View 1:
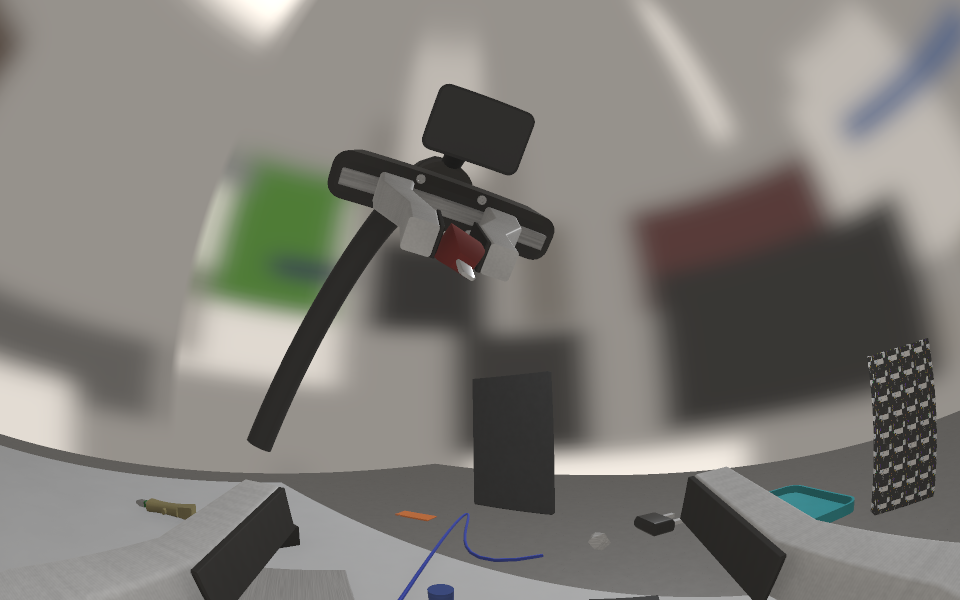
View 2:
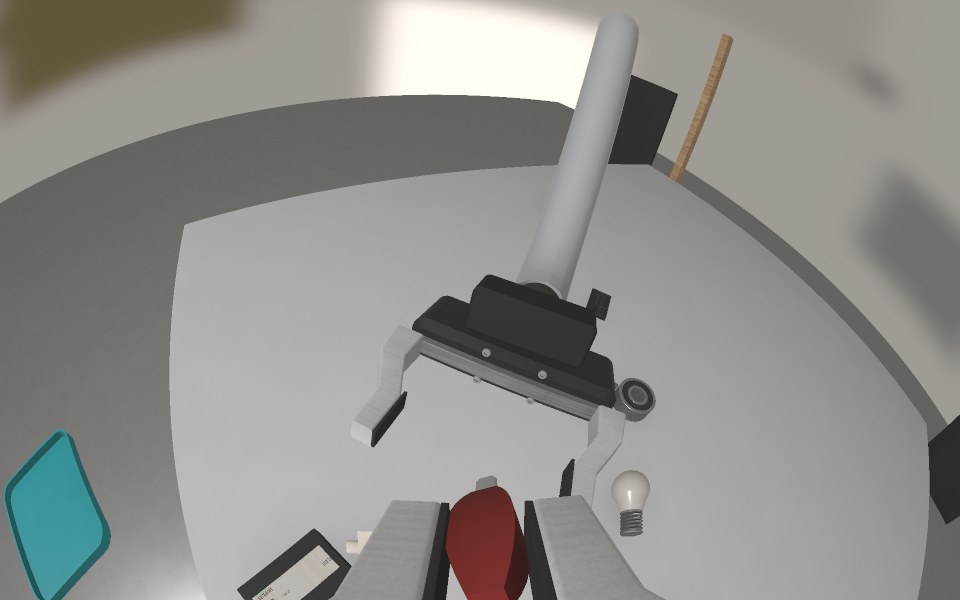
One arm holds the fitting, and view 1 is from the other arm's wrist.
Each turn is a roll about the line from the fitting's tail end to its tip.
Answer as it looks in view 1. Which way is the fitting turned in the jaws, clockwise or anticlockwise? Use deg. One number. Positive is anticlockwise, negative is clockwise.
-15

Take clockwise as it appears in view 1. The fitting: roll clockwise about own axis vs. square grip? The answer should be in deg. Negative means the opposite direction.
15
